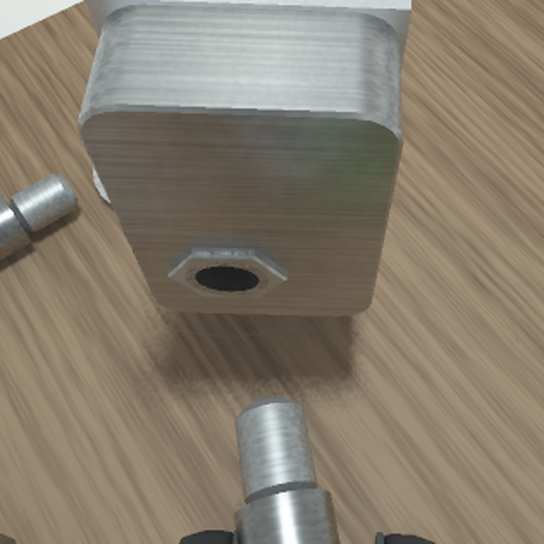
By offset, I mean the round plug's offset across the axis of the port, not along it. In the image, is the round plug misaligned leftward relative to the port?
No

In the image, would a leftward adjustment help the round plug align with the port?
Yes

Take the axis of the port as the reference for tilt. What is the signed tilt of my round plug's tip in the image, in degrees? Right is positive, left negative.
-12°

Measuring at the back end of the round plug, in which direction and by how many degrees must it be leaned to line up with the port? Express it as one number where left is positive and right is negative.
+12°

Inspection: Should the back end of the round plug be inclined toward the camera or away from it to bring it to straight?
The back end should be inclined 6° away from the camera.
